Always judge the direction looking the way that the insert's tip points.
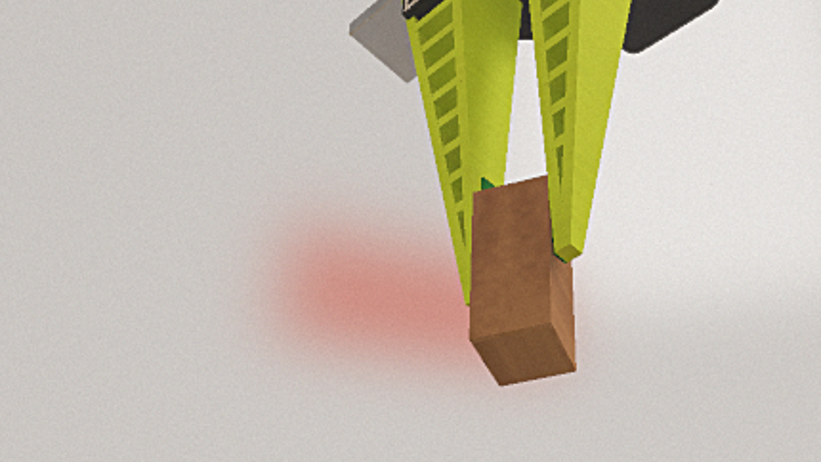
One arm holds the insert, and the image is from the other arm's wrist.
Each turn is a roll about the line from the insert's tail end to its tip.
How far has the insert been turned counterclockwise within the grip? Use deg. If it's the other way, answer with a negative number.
22
